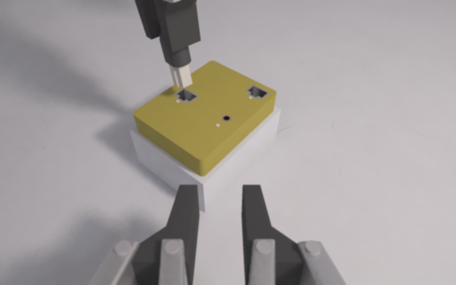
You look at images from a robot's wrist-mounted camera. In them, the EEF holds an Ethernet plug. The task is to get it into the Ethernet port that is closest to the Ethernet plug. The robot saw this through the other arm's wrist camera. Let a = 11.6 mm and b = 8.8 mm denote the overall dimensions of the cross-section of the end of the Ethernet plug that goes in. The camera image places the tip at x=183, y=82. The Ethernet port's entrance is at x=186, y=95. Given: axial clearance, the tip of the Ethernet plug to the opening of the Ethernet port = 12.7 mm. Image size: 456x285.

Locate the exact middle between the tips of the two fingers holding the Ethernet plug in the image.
x=172, y=38

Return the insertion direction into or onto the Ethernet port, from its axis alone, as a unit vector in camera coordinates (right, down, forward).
[-0.02, 0.66, 0.75]

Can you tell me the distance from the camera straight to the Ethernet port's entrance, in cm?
20.8 cm

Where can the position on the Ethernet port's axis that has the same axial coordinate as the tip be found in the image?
x=185, y=79

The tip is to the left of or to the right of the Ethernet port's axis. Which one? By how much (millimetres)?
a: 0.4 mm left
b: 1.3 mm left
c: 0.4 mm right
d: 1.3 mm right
b

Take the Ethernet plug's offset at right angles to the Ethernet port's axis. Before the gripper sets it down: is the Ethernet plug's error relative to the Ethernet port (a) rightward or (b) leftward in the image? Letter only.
b

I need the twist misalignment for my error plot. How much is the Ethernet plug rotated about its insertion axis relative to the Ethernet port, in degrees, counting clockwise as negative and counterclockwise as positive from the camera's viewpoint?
-14°

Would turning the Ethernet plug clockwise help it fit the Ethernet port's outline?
No.

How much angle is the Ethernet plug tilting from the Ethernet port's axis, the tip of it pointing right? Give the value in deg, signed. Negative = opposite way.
6

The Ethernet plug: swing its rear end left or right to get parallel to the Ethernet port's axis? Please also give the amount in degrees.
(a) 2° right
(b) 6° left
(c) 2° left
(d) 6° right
d

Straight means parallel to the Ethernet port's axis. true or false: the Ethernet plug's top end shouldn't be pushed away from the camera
true

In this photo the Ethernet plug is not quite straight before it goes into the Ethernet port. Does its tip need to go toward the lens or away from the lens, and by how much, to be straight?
Away from the lens, 8°

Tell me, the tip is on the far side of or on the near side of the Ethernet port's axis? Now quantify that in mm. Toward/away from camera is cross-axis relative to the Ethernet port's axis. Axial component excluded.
near side, 2.9 mm
